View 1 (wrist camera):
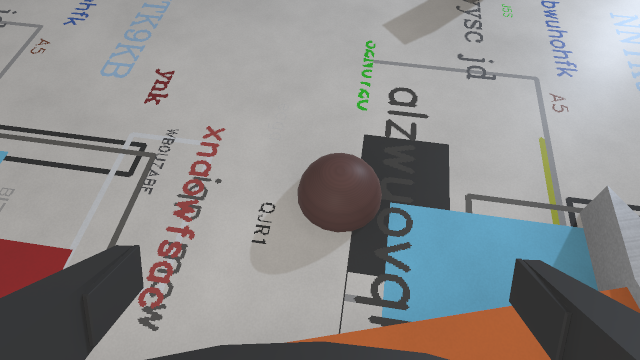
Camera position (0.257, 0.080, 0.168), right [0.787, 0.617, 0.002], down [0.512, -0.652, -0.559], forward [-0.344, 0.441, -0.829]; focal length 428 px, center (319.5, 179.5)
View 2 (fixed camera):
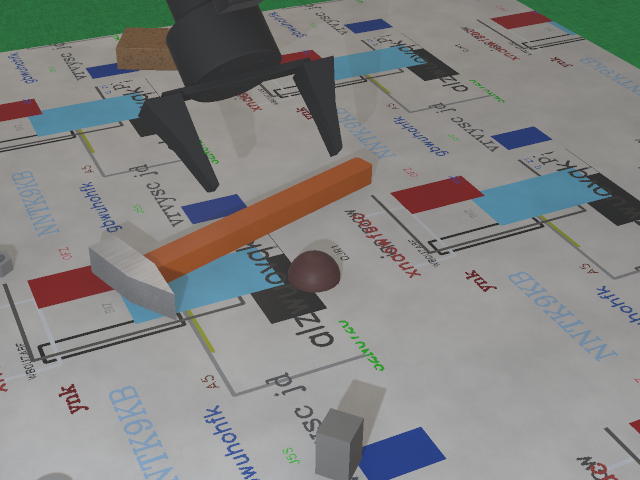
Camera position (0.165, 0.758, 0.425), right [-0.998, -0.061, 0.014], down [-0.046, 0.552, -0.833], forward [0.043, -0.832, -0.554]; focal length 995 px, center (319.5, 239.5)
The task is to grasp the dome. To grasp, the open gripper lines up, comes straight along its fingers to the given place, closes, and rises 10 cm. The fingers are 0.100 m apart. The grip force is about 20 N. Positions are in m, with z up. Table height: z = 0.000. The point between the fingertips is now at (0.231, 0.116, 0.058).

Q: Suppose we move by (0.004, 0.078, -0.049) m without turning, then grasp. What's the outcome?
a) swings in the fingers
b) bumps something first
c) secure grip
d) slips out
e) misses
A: b
